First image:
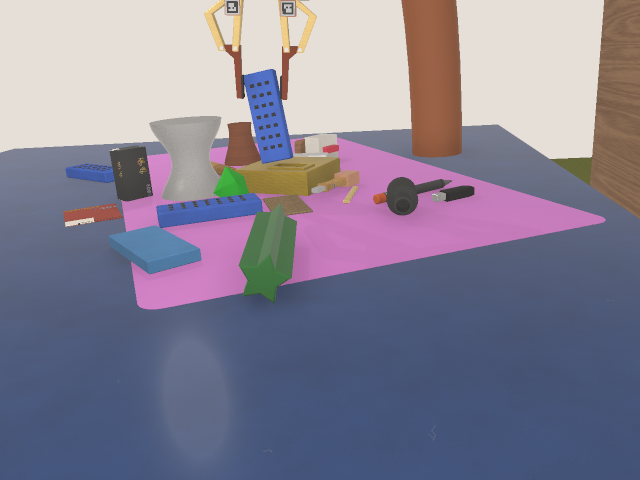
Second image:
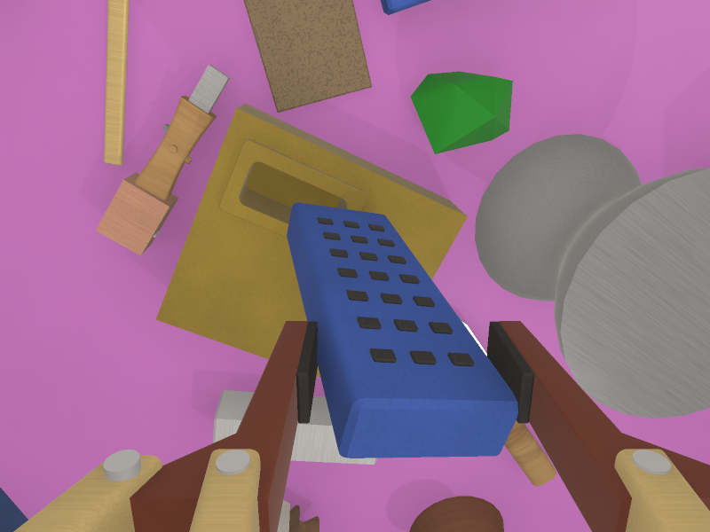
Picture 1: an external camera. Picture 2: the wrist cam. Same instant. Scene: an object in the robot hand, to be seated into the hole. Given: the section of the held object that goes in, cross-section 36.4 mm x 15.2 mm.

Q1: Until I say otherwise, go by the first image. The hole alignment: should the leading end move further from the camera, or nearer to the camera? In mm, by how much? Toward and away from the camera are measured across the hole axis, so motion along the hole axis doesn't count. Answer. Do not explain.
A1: 9.6 mm nearer

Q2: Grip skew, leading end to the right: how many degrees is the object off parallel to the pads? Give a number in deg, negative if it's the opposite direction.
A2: 13

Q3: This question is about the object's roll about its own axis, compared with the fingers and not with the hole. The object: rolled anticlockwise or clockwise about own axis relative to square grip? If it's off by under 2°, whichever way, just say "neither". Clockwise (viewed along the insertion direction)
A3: Clockwise

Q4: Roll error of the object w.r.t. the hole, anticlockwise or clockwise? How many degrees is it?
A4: 13° anticlockwise

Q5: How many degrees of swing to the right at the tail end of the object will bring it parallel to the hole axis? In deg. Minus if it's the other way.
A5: 7

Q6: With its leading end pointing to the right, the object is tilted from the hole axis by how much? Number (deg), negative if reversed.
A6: 7

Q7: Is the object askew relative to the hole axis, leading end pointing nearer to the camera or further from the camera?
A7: Nearer

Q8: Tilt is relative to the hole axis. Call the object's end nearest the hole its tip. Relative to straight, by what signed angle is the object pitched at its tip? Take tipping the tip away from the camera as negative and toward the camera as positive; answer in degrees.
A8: +7°

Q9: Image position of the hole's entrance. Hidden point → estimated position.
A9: [291, 165]

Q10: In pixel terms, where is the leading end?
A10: [277, 160]

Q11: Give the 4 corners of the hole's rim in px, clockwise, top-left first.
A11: [273, 166], [280, 163], [309, 163], [302, 166]

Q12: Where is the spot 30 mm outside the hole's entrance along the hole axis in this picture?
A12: [289, 139]

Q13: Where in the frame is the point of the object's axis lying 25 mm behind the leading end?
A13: [273, 139]

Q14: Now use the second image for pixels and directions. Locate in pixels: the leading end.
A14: [337, 226]

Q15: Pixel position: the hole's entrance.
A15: [293, 202]

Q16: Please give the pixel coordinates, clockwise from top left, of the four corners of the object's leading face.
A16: [295, 204], [383, 216], [375, 246], [289, 236]

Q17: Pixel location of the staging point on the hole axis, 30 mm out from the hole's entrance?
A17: [291, 225]

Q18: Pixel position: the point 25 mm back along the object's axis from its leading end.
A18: [351, 256]

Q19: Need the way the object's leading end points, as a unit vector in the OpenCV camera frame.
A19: [-0.22, -0.46, 0.86]

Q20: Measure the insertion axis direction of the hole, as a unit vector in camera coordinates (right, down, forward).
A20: [-0.09, -0.36, 0.93]

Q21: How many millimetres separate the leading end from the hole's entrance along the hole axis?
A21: 4.5 mm

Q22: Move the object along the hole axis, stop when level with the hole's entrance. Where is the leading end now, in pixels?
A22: [336, 222]

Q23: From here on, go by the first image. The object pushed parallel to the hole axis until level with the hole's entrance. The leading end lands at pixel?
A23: [278, 164]

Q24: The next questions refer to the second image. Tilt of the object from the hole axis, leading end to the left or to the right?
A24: Left
